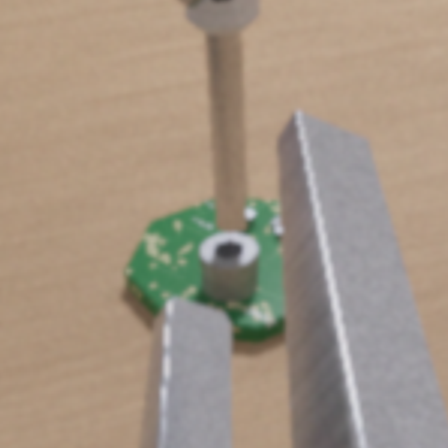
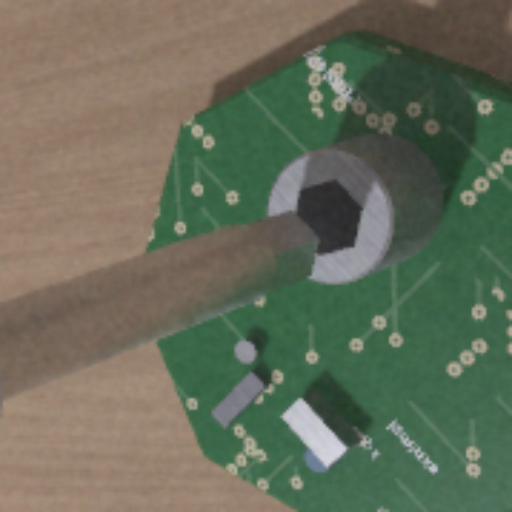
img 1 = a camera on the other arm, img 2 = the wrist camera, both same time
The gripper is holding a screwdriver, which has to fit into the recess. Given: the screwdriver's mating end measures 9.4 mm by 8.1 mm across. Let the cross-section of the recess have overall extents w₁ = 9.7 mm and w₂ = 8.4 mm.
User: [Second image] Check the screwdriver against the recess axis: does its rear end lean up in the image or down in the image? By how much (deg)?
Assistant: 0.0°
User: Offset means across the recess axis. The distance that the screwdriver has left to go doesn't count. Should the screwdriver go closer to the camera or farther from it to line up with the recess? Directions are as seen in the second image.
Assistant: Closer
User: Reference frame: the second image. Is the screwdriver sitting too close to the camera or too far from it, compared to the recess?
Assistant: Too far
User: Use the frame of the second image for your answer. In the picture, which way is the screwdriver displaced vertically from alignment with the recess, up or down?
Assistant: Down
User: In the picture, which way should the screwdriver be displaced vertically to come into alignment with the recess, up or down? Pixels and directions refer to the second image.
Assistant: Up
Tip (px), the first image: (232, 225)
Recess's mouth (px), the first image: (228, 249)
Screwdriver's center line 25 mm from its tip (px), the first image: (228, 146)
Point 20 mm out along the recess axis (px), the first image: (225, 188)
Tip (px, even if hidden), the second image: (287, 246)
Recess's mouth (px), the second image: (326, 218)
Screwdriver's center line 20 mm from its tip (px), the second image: (188, 282)
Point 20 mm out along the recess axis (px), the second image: (232, 251)
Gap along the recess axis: 6.3 mm
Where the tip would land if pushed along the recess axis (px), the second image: (315, 236)
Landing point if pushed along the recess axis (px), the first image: (233, 244)
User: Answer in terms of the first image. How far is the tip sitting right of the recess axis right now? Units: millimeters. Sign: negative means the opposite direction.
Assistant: 1.3
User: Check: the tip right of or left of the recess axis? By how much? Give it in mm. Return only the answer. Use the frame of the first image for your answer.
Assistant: 1.3 mm right
